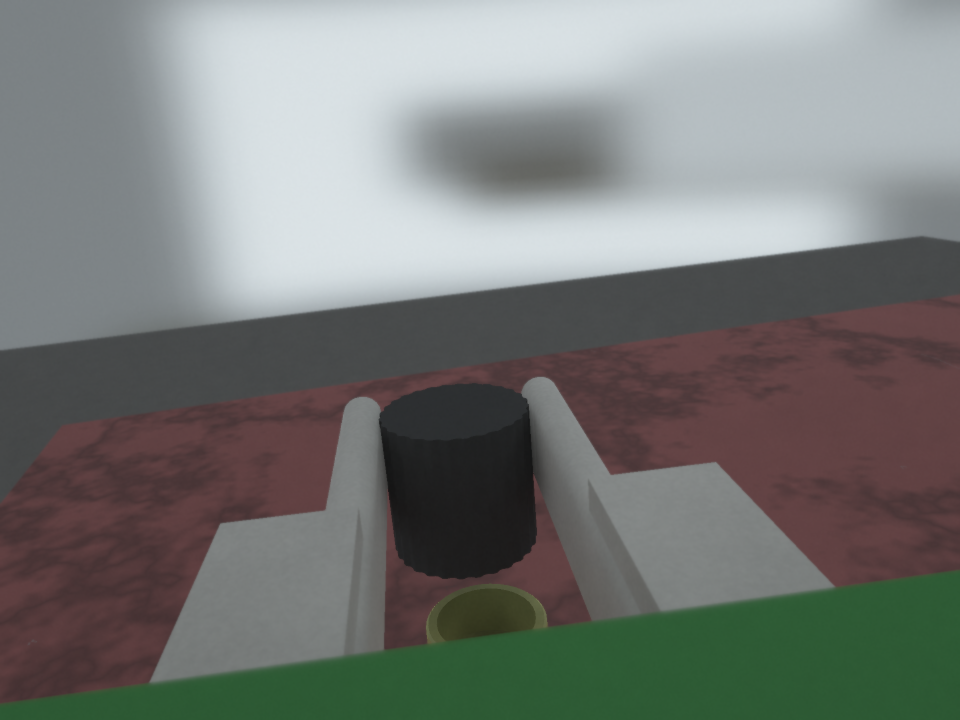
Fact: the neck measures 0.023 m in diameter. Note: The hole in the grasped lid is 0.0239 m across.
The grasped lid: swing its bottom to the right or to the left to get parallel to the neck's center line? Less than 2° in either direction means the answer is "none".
none
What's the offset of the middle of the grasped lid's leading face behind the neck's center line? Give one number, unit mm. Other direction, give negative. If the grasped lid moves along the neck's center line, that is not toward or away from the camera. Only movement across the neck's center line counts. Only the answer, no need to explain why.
11.0
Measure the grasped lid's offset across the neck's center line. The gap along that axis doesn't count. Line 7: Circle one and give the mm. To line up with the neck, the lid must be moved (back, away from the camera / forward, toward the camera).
Forward, toward the camera, 11.0 mm
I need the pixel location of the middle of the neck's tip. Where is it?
[486, 618]
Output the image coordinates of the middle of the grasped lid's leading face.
[466, 537]
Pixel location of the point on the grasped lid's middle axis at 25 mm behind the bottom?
[455, 421]
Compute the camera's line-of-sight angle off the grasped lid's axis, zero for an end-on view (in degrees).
59°
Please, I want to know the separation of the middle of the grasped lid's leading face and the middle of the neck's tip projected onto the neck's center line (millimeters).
11.1 mm
